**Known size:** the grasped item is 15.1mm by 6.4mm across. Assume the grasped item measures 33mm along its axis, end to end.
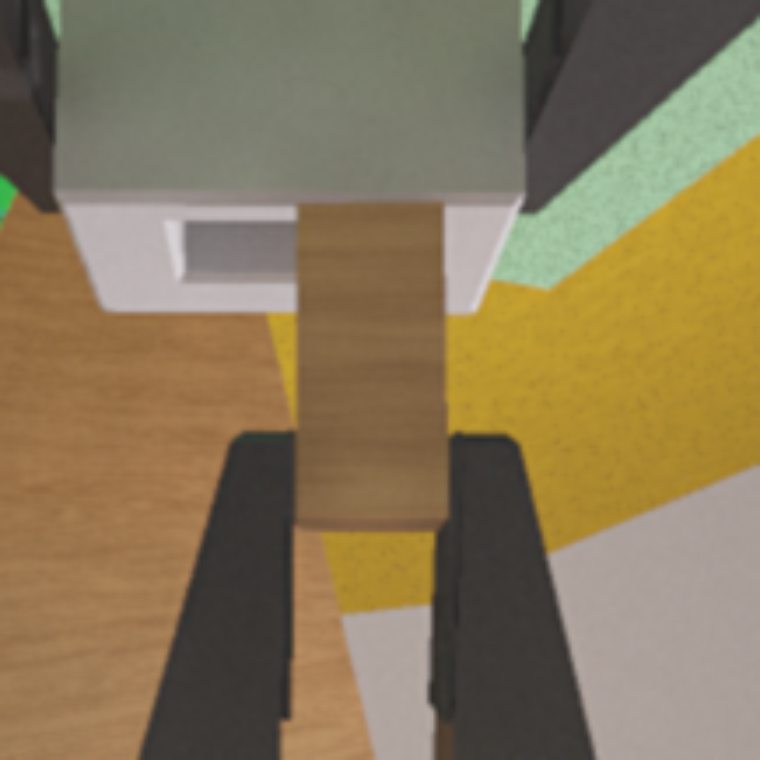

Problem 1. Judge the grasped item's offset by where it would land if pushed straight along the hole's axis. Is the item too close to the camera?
Yes.
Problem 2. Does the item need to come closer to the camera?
No.
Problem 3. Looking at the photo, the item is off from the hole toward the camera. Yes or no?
Yes
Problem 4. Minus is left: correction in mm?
-12 mm
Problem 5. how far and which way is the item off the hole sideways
12 mm right
